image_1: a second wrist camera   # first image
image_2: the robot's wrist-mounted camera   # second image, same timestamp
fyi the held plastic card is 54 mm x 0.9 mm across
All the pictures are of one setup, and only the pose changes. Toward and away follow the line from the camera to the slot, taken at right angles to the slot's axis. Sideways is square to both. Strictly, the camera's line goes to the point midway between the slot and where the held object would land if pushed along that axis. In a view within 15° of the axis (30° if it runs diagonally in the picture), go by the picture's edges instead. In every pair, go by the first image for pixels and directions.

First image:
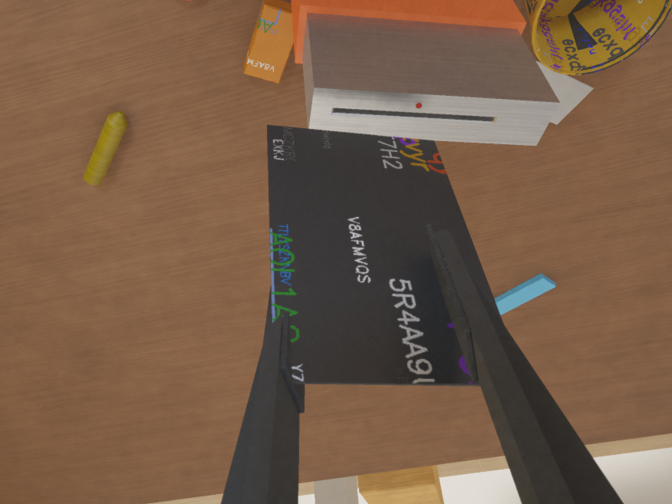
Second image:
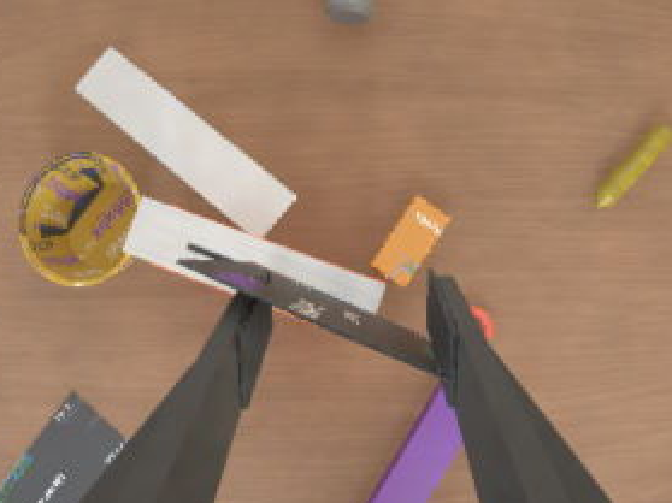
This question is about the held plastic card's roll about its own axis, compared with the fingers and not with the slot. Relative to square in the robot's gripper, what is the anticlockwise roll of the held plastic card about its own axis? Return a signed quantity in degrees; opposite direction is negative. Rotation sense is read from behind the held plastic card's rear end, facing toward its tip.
-24
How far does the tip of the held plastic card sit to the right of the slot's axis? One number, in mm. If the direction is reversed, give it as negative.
-20.7
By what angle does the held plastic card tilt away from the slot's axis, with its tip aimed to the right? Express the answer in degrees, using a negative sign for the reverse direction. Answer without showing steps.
-2
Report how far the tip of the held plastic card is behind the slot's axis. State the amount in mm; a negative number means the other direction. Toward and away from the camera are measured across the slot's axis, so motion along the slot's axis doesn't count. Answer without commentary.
-7.9
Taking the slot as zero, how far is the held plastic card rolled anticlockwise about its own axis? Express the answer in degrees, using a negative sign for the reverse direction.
-3
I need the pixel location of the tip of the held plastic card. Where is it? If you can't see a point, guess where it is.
[352, 133]

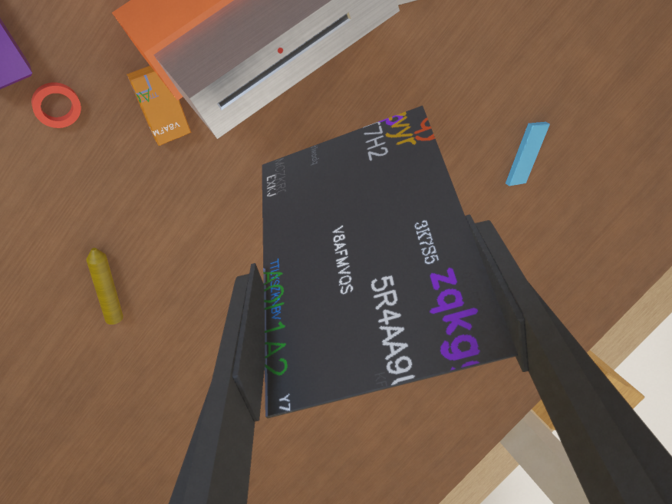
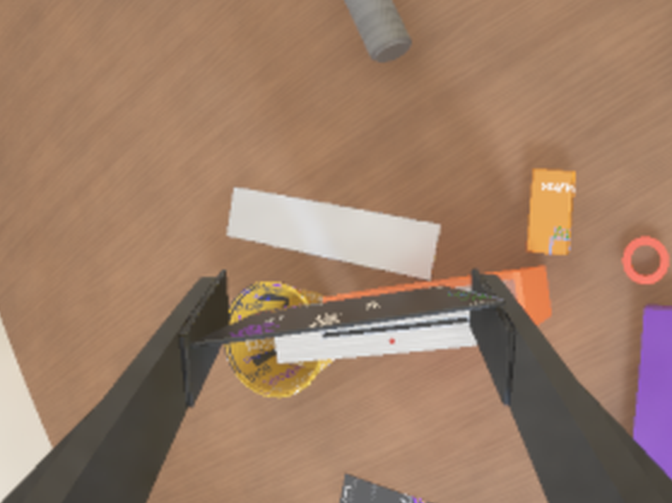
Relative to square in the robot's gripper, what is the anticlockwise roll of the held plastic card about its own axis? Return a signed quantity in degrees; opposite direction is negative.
7
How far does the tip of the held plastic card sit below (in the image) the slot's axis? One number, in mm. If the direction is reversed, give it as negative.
8.5
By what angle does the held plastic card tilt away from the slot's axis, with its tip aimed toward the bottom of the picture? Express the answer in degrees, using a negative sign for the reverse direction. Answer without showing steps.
-22
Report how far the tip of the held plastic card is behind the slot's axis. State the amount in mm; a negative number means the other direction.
10.1
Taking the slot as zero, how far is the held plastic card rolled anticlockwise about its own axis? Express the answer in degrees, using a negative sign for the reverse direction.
0
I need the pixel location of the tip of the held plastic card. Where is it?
[339, 136]

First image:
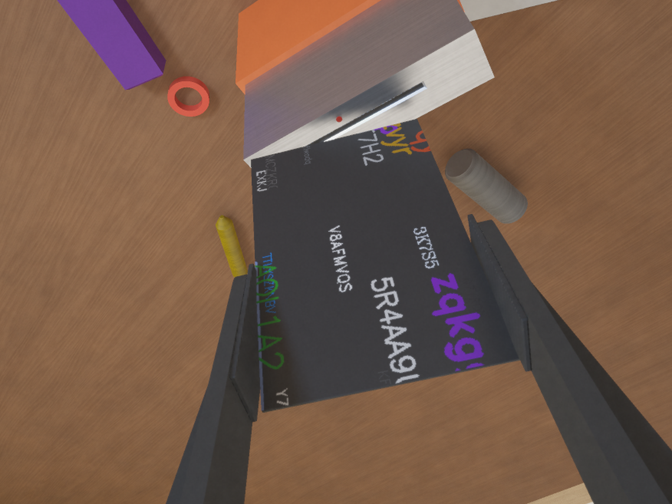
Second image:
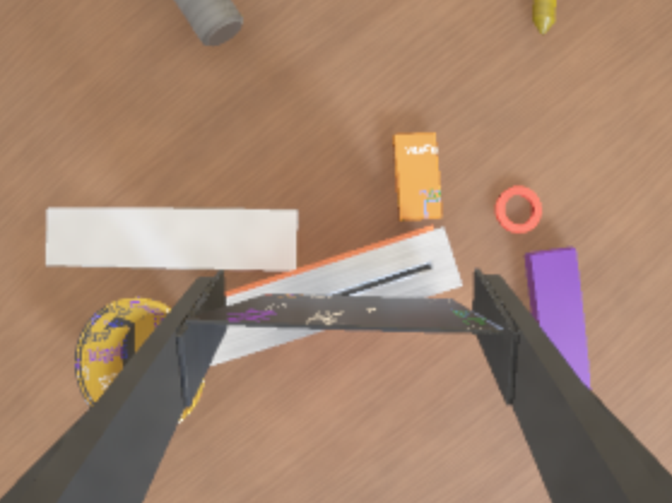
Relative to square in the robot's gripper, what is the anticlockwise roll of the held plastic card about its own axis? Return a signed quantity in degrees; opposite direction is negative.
-2
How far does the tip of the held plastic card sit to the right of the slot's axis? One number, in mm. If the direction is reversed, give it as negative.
-4.7
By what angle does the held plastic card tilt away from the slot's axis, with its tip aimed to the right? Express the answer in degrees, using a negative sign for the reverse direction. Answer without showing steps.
-2
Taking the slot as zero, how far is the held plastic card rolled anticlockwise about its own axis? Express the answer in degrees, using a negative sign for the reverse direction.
-20
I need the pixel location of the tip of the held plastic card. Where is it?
[332, 140]

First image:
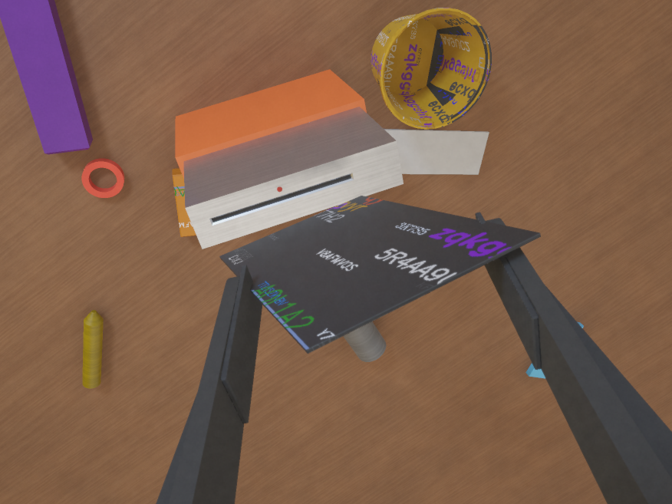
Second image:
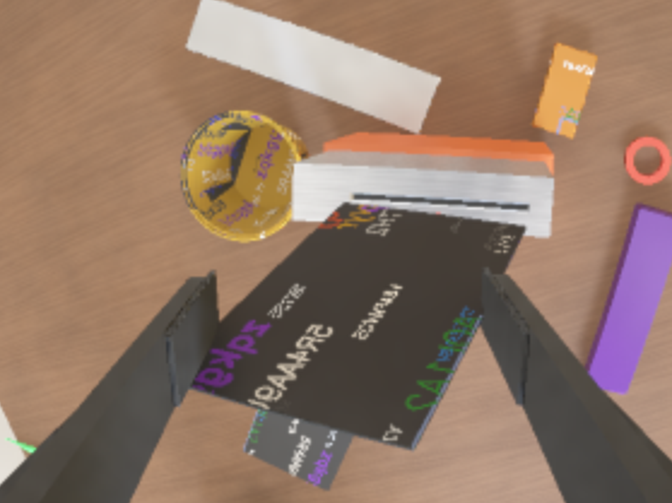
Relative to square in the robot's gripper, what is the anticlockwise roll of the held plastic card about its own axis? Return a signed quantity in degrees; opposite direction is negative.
4
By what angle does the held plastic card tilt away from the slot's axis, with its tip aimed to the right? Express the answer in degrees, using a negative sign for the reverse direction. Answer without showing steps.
-13
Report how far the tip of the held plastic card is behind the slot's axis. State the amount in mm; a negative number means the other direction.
0.1
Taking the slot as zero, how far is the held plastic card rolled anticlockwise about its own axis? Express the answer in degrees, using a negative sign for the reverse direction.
1
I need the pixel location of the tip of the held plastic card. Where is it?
[293, 225]

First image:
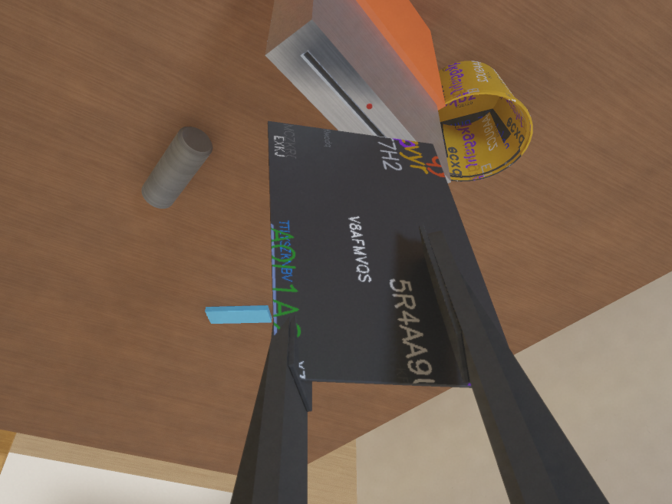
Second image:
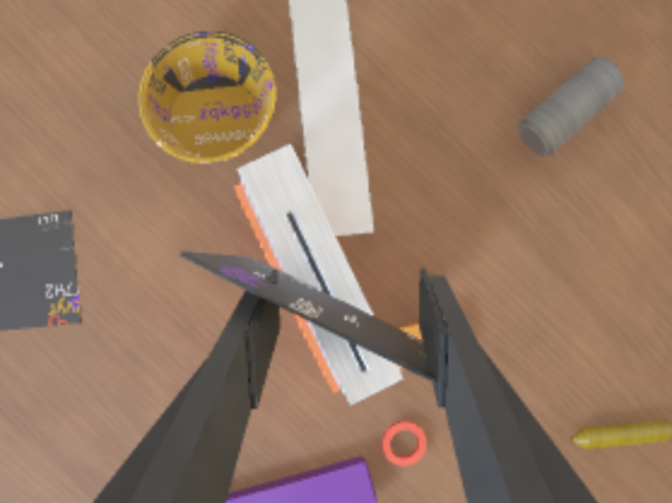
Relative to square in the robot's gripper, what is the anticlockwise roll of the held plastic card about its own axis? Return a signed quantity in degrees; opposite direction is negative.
-27
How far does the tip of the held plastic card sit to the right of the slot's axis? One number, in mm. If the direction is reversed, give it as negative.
-2.1
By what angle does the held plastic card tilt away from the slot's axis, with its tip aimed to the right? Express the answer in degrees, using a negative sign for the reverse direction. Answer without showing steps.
-7
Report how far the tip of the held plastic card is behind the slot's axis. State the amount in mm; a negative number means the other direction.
-1.5
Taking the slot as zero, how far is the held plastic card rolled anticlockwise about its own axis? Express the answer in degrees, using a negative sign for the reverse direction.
38
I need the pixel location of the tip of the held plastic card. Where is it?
[352, 133]

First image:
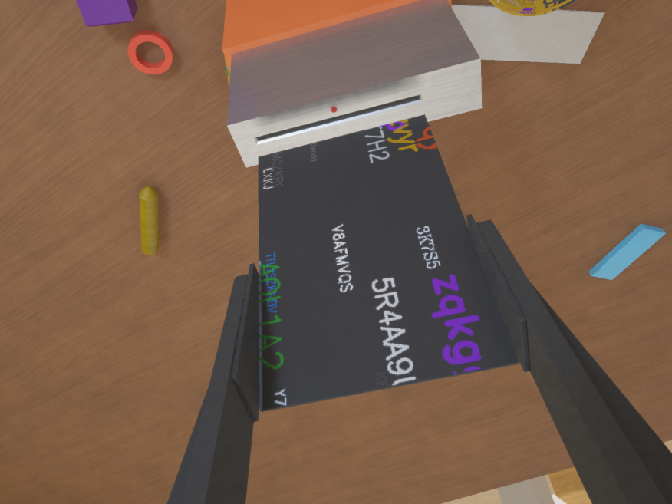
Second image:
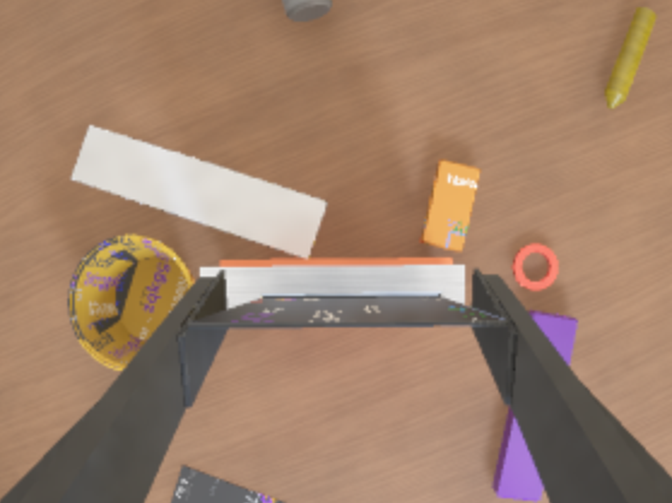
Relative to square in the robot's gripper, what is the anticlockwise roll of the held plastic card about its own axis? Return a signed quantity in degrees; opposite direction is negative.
0
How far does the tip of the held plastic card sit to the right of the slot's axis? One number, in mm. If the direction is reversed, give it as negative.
0.0
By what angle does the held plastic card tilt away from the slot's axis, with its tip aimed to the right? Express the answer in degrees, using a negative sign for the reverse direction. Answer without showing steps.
0
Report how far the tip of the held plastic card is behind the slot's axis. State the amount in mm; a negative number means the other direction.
0.0
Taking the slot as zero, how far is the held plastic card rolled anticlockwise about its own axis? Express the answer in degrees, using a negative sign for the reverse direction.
0
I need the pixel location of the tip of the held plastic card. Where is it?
[339, 136]
